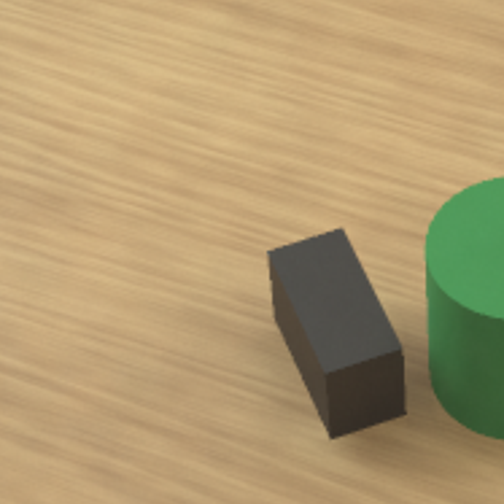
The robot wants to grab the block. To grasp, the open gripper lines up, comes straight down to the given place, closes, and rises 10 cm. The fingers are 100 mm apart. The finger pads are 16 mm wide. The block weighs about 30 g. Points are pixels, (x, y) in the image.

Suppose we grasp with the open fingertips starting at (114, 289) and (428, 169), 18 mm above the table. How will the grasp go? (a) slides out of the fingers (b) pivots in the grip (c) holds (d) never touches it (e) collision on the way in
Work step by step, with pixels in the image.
Way in: clear.
Between the pads: nothing. They close 9 mm to the side of it.
Answer: d
